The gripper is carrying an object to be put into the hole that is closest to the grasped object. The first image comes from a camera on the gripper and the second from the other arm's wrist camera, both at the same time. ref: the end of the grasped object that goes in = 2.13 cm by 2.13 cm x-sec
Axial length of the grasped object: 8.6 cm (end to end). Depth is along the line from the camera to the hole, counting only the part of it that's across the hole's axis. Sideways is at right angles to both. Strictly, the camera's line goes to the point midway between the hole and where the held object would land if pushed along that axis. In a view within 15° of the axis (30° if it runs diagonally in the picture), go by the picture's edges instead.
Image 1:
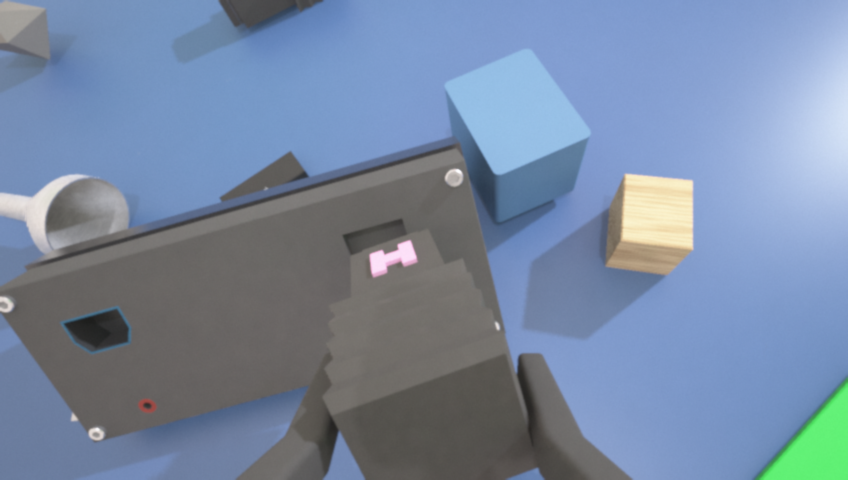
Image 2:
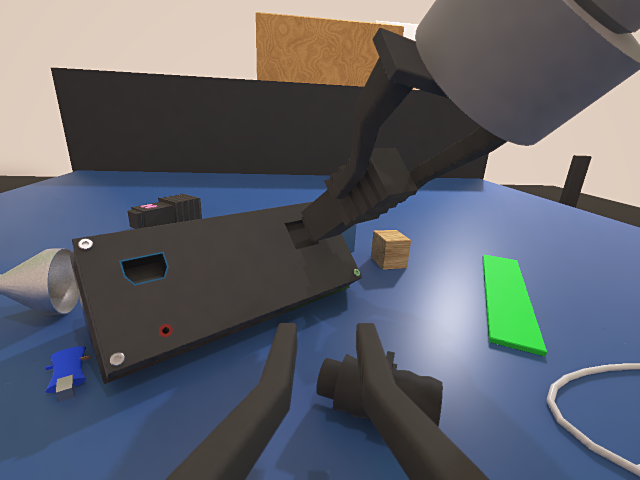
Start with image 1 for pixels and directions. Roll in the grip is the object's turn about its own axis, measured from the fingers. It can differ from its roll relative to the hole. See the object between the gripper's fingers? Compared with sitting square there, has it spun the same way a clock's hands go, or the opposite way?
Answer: It has spun the opposite way to a clock's hands, by 17°.
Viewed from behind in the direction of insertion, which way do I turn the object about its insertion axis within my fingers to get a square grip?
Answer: Clockwise
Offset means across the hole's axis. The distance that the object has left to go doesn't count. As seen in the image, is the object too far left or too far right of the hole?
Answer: Too far right
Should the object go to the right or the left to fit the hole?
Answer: It should go to the left.
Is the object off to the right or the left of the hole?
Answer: It's off to the right.
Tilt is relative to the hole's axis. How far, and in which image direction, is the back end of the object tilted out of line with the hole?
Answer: 5° to the right
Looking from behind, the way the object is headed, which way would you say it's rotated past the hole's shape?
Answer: Counterclockwise.
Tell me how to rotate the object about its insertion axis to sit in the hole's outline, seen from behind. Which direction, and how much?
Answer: Clockwise, 2 degrees
